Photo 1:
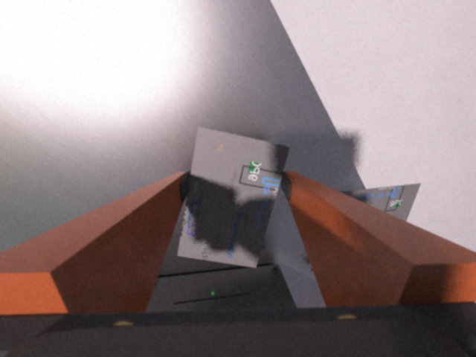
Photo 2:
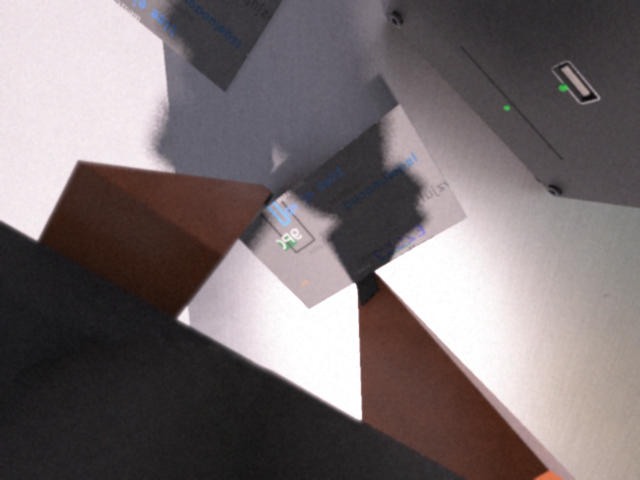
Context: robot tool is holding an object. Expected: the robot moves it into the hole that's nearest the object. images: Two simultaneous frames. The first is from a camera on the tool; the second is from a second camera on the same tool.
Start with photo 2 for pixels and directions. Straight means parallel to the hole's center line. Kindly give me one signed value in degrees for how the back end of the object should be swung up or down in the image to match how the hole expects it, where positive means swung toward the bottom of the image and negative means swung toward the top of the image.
+12°

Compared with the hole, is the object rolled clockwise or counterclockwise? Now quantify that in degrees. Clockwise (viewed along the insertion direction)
clockwise, 8°

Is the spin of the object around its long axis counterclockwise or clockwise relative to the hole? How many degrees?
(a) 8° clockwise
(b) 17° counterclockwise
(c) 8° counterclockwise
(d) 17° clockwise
a

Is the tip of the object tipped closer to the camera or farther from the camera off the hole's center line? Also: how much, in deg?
closer, 3°

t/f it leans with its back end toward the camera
false

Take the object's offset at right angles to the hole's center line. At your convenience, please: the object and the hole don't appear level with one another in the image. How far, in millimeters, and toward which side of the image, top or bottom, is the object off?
Toward the top, 4.3 mm

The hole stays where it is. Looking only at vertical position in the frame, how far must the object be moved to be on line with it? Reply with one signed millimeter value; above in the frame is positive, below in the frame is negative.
-4.3 mm
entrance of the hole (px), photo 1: [213, 298]
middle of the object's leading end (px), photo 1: [217, 261]
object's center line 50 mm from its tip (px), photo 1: [232, 194]
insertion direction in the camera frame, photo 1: [-0.05, 0.92, 0.39]
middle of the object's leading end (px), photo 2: [436, 165]
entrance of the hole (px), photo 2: [513, 105]
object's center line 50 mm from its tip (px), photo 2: [333, 234]
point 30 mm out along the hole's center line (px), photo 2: [447, 170]
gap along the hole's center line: 30.4 mm
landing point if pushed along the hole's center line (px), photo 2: [500, 101]
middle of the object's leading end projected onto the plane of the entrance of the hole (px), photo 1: [217, 292]

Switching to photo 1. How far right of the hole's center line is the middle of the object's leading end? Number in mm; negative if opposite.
3.2
